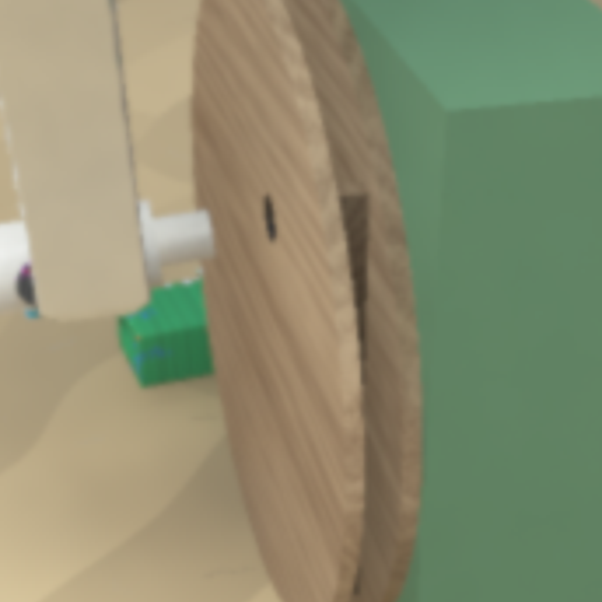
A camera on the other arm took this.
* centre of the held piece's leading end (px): (211, 233)
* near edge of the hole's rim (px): (275, 218)
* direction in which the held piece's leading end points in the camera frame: [0.98, -0.18, 0.13]
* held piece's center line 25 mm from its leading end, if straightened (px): (25, 254)

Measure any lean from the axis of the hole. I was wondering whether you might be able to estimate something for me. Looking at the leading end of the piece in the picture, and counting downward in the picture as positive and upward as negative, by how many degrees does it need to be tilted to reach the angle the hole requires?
+3.3°

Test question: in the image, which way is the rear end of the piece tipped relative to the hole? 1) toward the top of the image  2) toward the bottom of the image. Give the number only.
2
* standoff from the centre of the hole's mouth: 8.7 mm
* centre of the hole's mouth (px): (269, 219)

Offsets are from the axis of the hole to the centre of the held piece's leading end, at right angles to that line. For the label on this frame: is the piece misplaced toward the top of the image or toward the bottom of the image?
Bottom

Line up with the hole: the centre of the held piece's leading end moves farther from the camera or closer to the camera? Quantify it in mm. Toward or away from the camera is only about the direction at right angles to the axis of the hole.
Can't tell exactly from this view: somewhere between 1.0 mm closer and 10.0 mm farther. I'd look again from closer, or from another side.
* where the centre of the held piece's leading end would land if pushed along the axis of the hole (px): (272, 227)
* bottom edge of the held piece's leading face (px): (215, 257)

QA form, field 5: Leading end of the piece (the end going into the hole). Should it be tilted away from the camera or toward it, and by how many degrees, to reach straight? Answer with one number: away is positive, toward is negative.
7.3°

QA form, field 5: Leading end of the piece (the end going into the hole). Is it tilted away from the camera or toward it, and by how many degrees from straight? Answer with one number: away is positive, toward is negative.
-7.3°
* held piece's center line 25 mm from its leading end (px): (28, 265)
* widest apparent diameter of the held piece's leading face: 48 px
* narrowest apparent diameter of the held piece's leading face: 2 px
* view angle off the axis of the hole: 78.4°
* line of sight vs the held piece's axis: 88.0°
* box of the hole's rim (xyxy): [264, 193, 275, 244]
